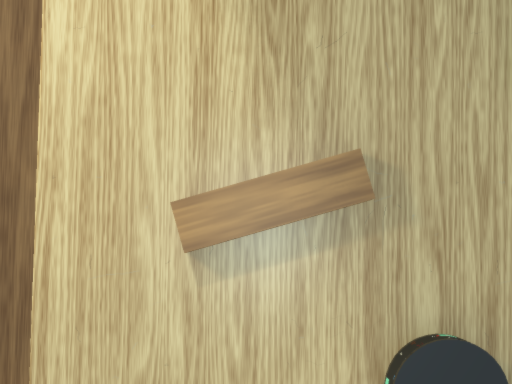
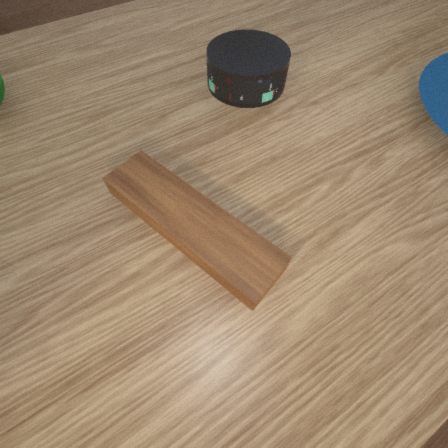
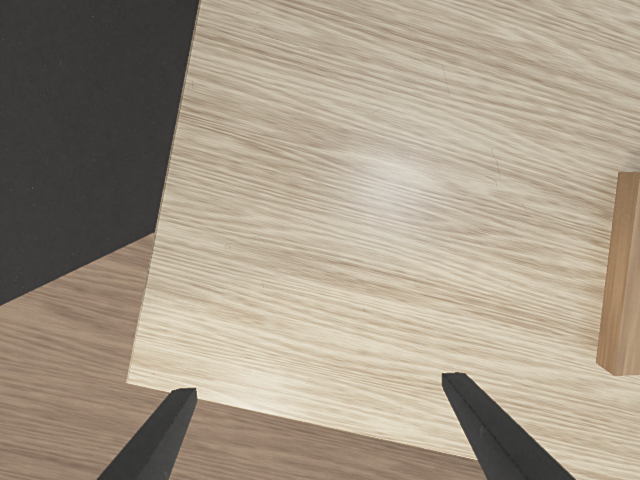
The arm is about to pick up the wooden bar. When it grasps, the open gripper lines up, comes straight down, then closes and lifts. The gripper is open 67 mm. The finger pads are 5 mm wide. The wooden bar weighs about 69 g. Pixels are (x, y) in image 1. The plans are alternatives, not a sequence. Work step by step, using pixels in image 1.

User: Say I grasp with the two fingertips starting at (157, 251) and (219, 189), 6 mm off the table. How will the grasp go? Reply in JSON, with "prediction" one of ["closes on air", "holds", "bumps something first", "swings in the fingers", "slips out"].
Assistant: Way in: a finger hits the wooden bar at (220, 190).
Answer: {"prediction": "bumps something first"}

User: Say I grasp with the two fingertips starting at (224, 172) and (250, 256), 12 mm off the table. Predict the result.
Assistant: Way in: clear.
The fingers overlap it by 8 mm from their tips.
Width at the pads: 39 mm
Once gripped, the pads press on it head-on.
Weight: about 69 g
Center of mass: (272, 201), 29 mm horizontally from the middle of where it's gripped
The pads can hold that.
Answer: It's held firmly, and lifts cleanly.

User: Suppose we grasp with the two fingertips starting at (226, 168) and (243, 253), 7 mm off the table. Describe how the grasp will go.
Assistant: Way in: clear.
The fingers overlap it by 13 mm from their tips.
Width at the pads: 39 mm
Once gripped, the pads press on it head-on.
Weight: about 69 g
Center of mass: (272, 201), 30 mm horizontally from the middle of where it's gripped
The pads can hold that.
Answer: It's held firmly, and lifts cleanly.
